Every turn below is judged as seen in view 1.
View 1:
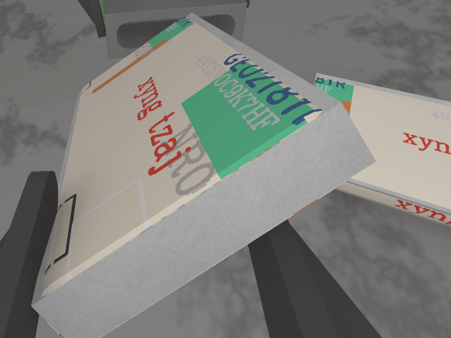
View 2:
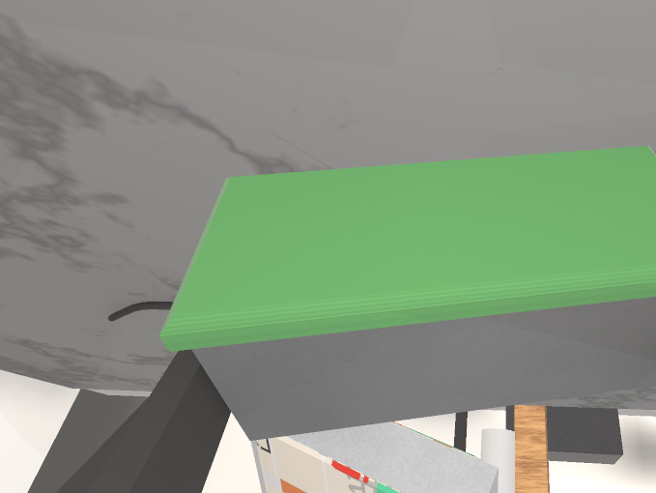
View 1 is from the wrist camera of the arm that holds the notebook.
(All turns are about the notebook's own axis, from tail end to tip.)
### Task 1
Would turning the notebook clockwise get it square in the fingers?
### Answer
Yes
